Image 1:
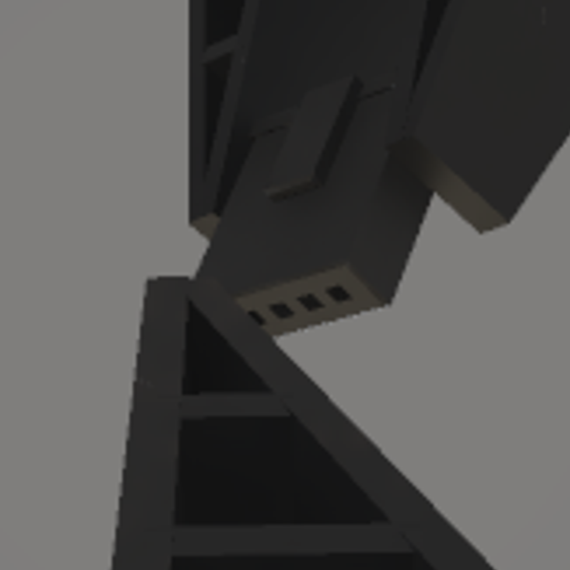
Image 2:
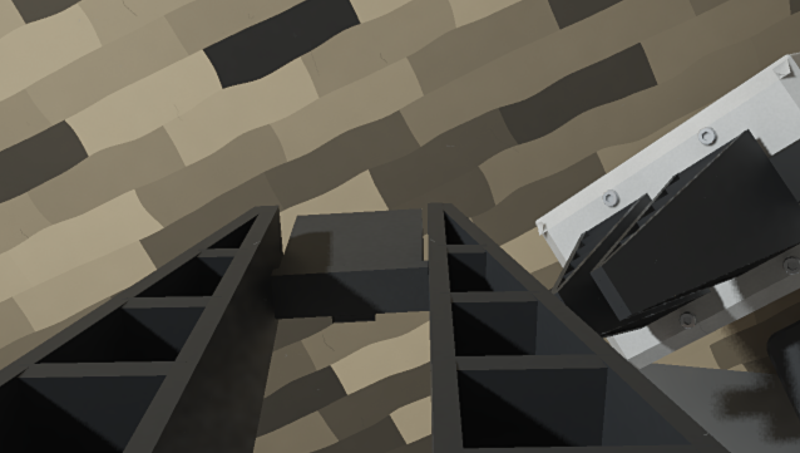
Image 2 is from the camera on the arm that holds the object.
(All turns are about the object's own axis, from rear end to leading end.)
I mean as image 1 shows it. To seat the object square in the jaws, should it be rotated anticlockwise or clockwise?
anticlockwise
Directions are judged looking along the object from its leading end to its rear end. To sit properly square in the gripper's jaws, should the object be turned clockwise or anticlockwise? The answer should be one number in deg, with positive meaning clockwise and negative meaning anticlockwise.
-2
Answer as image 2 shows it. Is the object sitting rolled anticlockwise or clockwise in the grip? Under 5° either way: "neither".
neither
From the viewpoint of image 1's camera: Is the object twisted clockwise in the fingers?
yes
